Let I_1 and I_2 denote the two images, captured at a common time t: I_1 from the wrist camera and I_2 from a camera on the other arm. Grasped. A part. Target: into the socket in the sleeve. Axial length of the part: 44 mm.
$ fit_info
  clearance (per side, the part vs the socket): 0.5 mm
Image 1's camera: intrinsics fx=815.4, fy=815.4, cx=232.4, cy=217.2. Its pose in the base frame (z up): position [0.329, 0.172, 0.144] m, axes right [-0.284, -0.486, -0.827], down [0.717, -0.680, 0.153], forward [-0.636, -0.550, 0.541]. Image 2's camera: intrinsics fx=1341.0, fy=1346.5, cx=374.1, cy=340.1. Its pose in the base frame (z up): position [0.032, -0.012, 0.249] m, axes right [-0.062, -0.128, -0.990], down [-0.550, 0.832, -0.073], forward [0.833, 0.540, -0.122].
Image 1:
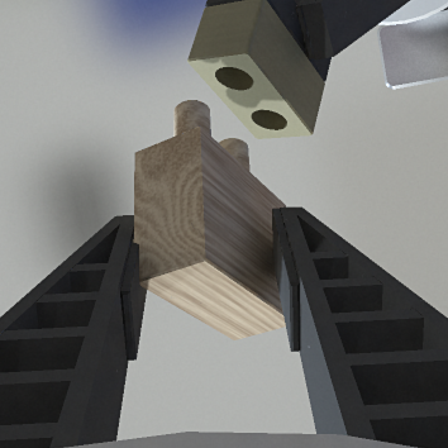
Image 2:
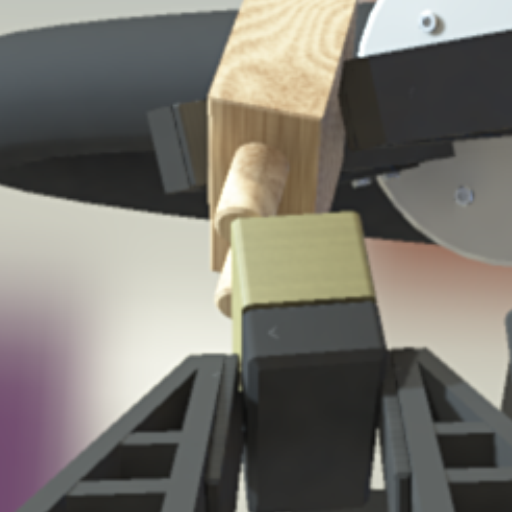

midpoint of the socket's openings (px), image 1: [252, 100]
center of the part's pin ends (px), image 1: [212, 128]
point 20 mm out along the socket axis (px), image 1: [231, 175]
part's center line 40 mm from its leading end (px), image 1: [220, 287]
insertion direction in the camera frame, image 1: [0.25, -0.89, 0.38]
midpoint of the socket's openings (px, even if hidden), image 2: [292, 301]
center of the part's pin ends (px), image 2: [240, 270]
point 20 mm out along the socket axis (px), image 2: [276, 198]
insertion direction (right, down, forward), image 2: [0.15, 0.76, -0.63]
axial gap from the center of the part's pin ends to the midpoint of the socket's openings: 9 mm
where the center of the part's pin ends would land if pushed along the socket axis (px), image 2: [246, 320]
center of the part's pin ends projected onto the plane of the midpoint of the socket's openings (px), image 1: [222, 94]
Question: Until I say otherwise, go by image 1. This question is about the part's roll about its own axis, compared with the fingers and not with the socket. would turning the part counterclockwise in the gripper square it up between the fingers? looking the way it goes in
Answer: no
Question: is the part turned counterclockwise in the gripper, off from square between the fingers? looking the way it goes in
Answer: yes
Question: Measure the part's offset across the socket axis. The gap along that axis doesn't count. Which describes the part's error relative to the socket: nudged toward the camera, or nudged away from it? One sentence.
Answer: It's nudged away from the camera.
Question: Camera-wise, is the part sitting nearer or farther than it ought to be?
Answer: farther
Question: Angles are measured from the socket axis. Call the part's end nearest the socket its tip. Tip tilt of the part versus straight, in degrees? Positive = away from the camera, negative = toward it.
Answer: +10°
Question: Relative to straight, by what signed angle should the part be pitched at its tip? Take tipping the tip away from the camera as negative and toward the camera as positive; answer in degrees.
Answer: +10°
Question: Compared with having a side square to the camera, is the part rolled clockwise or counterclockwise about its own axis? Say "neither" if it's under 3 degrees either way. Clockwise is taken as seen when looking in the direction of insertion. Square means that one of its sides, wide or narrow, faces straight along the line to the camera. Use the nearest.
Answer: counterclockwise
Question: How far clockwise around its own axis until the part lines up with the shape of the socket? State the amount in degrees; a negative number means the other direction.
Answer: 1
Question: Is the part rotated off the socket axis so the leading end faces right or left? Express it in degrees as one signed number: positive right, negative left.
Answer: -16
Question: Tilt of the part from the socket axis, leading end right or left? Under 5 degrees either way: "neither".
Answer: left
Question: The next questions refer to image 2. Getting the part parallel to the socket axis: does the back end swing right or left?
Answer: left
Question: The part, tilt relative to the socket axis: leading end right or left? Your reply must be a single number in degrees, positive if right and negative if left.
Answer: -19
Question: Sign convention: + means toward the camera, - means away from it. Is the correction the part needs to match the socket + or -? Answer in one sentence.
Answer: The correction is +.
